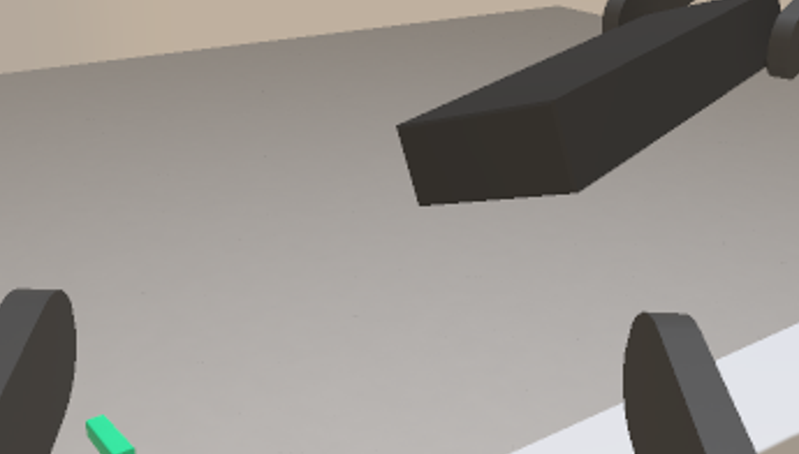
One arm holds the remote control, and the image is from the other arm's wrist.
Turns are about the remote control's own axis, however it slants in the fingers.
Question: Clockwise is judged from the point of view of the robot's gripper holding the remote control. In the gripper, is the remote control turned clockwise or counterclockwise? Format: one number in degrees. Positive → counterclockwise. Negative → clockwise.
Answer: -19
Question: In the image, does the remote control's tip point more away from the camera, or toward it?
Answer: toward
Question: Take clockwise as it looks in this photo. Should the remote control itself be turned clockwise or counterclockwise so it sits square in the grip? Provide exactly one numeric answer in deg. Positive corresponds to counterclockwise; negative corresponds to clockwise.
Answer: -19
